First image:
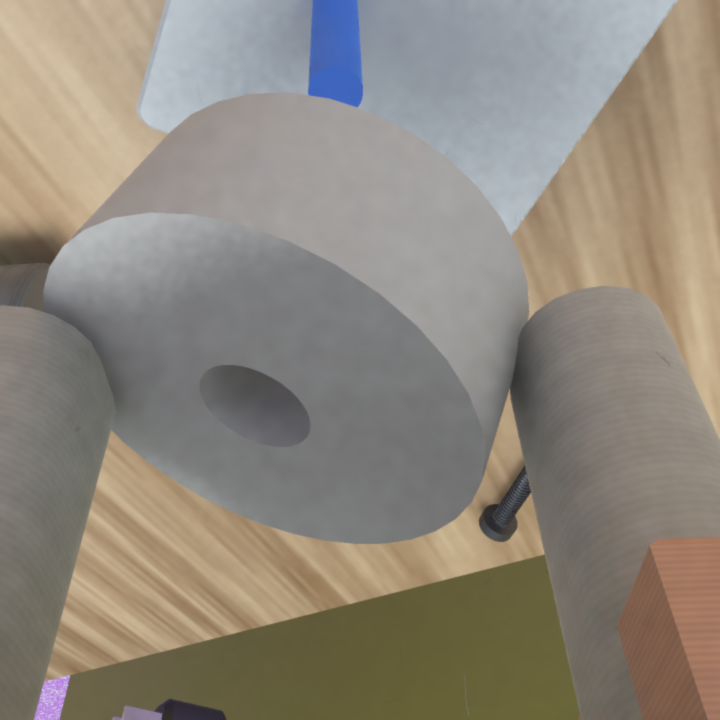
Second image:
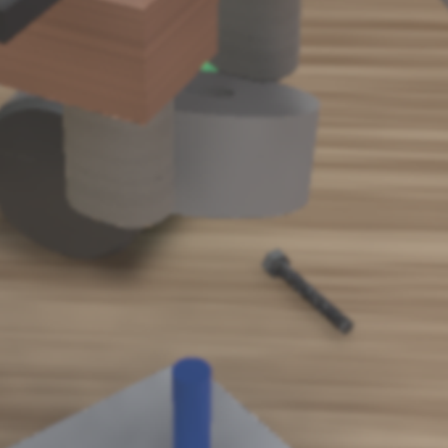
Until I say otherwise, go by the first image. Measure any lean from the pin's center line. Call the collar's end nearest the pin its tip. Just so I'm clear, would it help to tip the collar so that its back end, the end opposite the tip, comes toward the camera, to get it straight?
Yes
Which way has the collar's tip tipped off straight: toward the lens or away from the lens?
Toward the lens, by 5°.
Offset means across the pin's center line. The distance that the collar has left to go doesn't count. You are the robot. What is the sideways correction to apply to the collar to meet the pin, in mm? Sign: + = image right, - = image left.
+1.0 mm
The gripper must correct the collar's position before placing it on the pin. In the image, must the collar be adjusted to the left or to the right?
To the right
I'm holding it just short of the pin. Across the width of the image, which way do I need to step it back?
To the right.
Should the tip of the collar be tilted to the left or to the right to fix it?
The tip should be tilted to the left.
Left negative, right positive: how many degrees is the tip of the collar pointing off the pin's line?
21°
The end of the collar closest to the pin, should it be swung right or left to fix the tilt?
It should be swung left.
